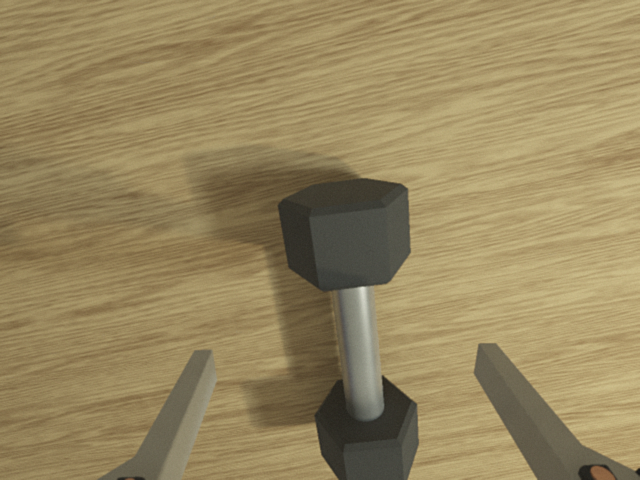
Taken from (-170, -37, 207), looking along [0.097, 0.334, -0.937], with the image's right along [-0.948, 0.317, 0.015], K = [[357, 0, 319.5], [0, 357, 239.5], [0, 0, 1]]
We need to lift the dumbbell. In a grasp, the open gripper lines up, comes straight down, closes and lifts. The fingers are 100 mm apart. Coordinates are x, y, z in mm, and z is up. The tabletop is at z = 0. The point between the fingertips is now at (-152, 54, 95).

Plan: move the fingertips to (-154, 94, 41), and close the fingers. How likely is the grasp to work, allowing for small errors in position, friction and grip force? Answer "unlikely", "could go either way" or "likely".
unlikely
